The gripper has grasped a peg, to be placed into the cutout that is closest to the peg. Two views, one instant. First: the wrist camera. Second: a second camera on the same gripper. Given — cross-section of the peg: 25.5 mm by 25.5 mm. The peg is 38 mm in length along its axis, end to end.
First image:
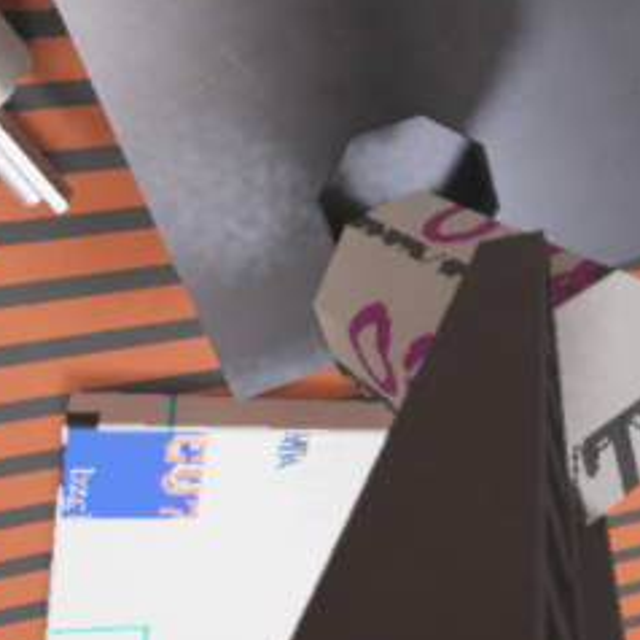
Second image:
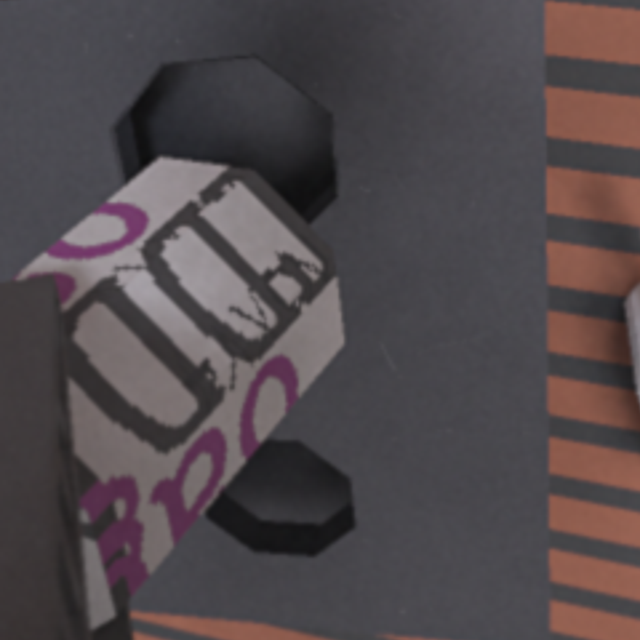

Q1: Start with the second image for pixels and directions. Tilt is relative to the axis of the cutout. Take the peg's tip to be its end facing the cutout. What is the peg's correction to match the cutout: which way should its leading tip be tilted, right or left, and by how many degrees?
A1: Left, 18 degrees
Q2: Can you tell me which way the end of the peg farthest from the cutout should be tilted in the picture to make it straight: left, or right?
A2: Right
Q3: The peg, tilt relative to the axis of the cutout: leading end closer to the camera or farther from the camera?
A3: closer
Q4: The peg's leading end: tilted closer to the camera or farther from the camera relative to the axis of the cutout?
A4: closer
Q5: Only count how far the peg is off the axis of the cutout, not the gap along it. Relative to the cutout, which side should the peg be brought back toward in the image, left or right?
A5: Left
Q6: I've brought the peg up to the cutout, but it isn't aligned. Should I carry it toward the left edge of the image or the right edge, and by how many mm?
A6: The left edge, 4.5 mm
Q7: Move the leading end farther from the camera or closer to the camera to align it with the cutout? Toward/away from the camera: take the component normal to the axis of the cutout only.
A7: farther
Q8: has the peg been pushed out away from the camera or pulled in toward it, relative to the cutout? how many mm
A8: pulled in toward the camera, 2.7 mm
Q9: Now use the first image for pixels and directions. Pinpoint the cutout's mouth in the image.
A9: [411, 203]
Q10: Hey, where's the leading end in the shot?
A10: [411, 291]
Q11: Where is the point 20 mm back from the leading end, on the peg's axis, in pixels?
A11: [498, 341]
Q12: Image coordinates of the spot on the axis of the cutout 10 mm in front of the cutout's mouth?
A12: [424, 228]
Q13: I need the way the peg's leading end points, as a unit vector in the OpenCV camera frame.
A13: [-0.61, -0.23, 0.76]
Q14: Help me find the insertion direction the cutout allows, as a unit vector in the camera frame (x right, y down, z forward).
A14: [-0.31, -0.38, 0.87]
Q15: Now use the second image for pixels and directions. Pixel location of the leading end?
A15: [224, 275]
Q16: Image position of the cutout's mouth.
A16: [223, 163]
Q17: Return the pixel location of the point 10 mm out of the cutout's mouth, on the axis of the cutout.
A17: [206, 203]
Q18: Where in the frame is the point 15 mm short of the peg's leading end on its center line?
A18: [141, 357]
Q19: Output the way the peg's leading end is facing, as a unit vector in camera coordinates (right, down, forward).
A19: [0.61, -0.51, 0.61]
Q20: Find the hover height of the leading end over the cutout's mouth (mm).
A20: 26.2
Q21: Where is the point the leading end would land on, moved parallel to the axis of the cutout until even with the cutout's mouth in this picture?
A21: [266, 159]
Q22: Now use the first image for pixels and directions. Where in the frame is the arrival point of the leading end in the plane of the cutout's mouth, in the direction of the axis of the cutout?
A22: [379, 216]
